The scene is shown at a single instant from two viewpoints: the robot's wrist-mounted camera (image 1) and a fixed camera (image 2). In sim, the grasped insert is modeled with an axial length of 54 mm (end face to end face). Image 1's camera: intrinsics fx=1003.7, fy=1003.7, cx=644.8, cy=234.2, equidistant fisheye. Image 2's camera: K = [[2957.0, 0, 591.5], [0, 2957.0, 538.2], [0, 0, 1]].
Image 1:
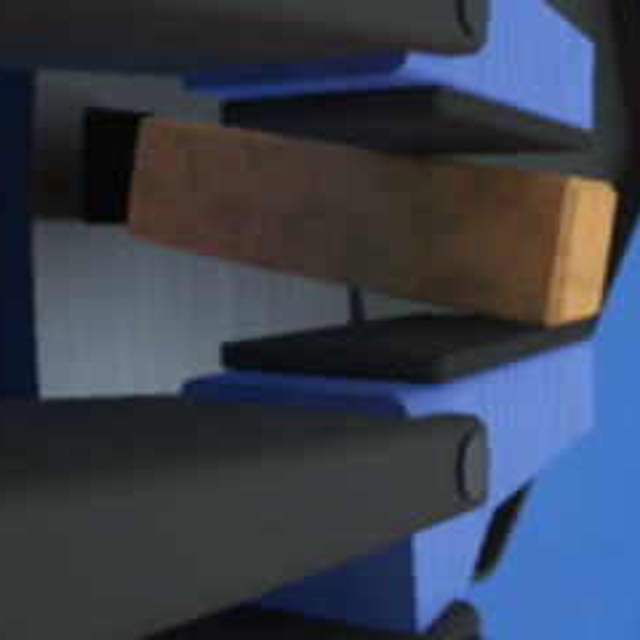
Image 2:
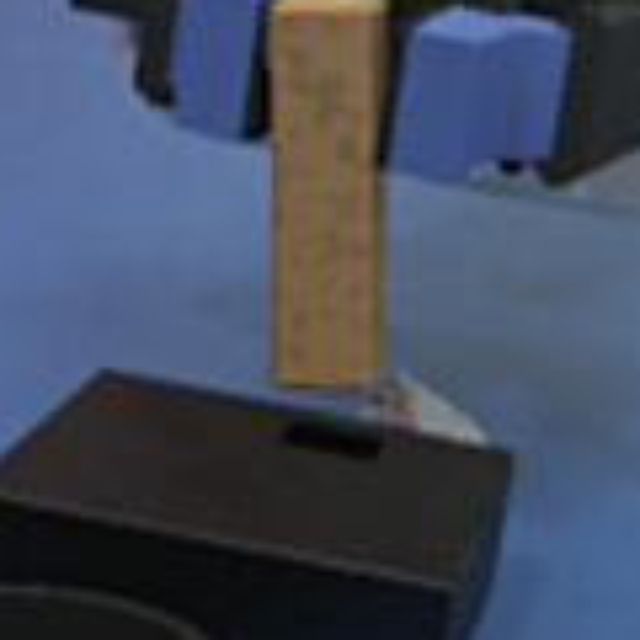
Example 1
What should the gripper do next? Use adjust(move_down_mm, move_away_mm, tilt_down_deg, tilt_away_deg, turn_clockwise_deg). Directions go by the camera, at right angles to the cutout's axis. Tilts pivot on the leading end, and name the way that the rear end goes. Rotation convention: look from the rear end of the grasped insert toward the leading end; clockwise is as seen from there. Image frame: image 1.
adjust(-1.7, 0.6, -9, 0, -1)
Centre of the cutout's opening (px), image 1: x=121, y=167
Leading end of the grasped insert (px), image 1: x=166, y=179
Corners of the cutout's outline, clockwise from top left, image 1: x=82, y=104, x=159, y=114, x=158, y=224, x=80, y=225
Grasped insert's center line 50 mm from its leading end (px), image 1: x=552, y=247
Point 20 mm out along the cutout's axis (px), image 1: x=243, y=161
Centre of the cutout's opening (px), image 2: x=331, y=440
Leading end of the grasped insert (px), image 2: x=329, y=381
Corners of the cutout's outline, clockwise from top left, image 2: x=292, y=419, x=388, y=438, x=373, y=462, x=273, y=442
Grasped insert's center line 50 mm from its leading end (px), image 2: x=329, y=27
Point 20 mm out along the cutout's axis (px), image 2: x=354, y=306
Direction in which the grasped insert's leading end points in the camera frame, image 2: [-0.02, 0.96, 0.27]
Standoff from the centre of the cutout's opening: 8.4 mm
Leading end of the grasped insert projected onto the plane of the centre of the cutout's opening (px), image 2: x=320, y=437
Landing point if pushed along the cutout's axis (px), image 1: x=118, y=181
